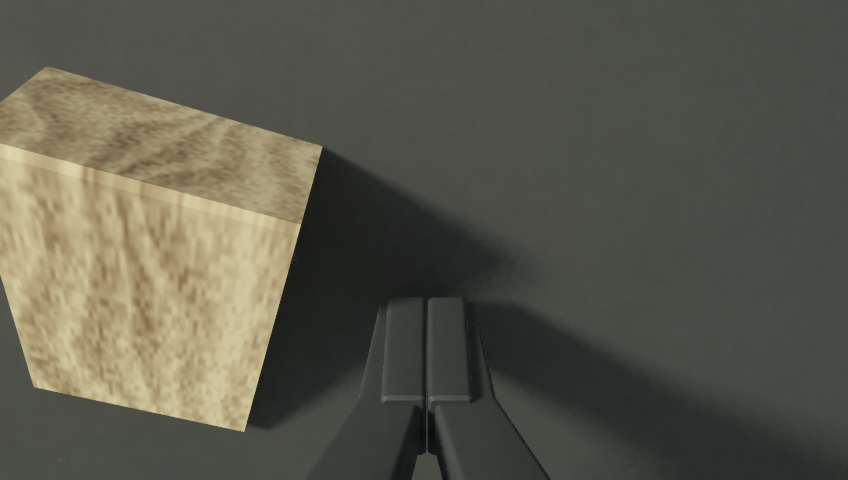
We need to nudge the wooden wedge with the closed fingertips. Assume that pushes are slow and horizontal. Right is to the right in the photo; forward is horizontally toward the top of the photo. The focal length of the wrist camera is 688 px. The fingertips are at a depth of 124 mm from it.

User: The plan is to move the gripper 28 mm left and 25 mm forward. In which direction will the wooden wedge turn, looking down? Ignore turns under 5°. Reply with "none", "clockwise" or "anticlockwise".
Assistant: anticlockwise

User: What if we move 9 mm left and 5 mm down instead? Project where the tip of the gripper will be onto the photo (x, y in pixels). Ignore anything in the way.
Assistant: [380, 306]
